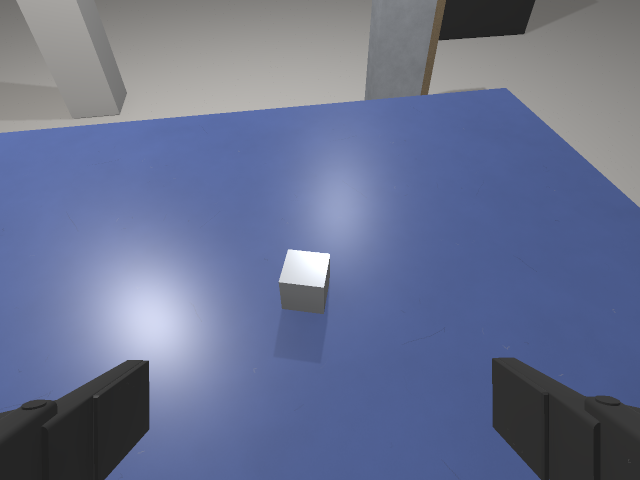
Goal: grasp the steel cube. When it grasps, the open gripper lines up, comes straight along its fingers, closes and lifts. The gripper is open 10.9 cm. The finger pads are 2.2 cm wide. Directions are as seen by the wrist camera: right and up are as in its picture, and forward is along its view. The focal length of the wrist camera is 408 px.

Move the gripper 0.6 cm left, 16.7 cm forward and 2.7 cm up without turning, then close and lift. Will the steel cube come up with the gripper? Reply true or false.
true
